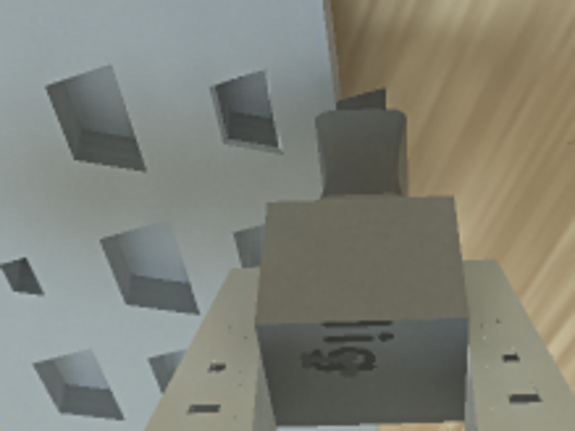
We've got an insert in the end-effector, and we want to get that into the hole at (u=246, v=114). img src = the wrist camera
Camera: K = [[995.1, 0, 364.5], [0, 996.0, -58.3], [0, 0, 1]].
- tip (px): (363,125)
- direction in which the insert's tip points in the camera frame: [-0.01, -0.64, 0.77]
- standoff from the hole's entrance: 2.5 mm
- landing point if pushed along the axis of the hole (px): (362,111)
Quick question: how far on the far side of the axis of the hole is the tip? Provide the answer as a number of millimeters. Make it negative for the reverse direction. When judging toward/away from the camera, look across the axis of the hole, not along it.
-1.6
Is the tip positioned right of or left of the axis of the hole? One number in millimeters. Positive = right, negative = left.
+15.7
